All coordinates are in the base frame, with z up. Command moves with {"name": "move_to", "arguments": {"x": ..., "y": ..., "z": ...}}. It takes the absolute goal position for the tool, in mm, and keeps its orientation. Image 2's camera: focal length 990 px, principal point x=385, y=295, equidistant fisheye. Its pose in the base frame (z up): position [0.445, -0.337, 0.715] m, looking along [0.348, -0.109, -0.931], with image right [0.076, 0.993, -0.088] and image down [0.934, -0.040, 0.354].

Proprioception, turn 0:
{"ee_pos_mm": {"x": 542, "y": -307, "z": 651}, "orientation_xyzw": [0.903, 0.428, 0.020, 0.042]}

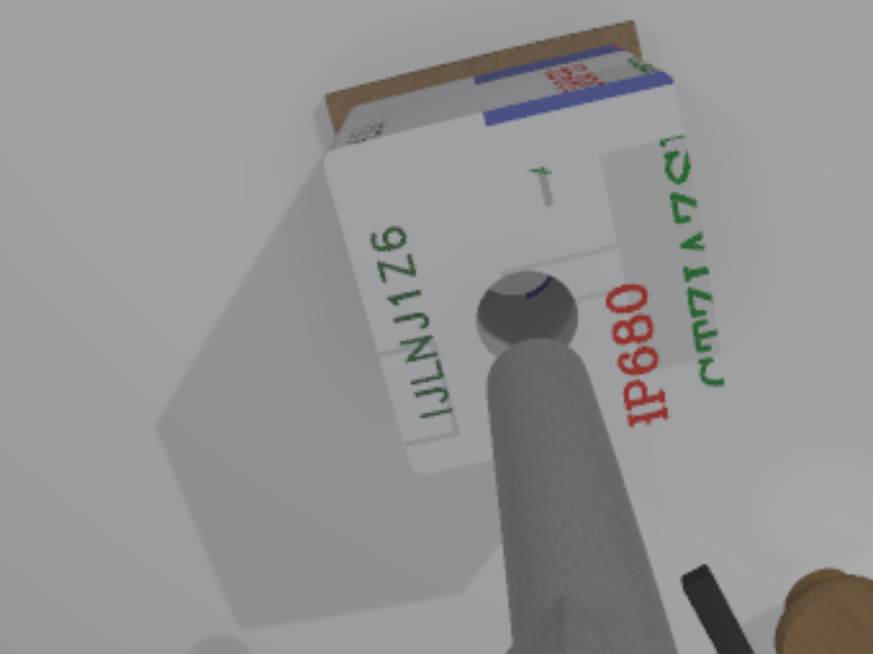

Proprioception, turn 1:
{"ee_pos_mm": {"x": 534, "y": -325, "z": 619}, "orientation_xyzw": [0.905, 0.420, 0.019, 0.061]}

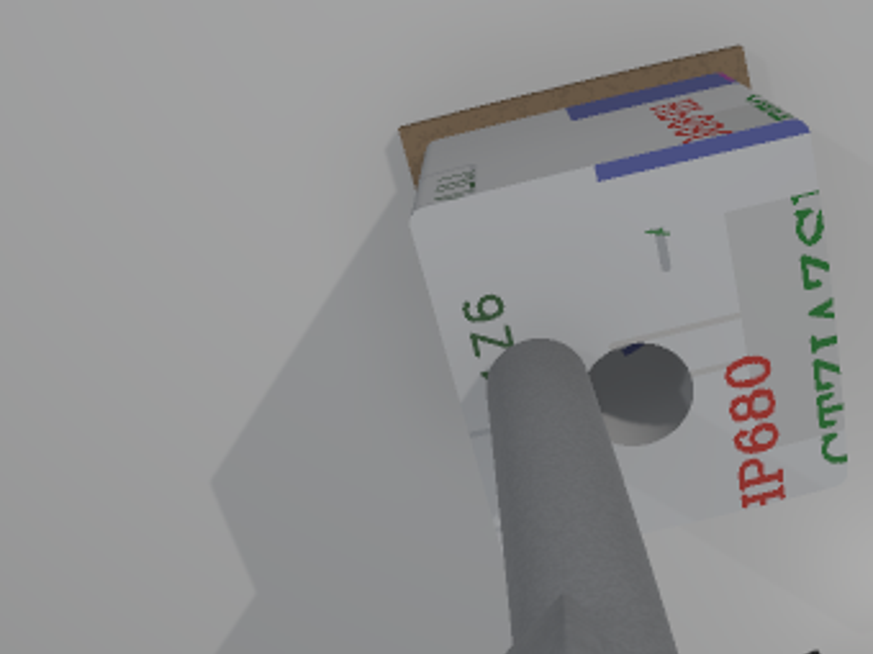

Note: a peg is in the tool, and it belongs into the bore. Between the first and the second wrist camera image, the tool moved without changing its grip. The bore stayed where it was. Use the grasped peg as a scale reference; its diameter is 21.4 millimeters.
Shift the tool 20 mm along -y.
{"name": "move_to", "arguments": {"x": 534, "y": -345, "z": 619}}
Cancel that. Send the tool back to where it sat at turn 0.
{"name": "move_to", "arguments": {"x": 542, "y": -307, "z": 651}}
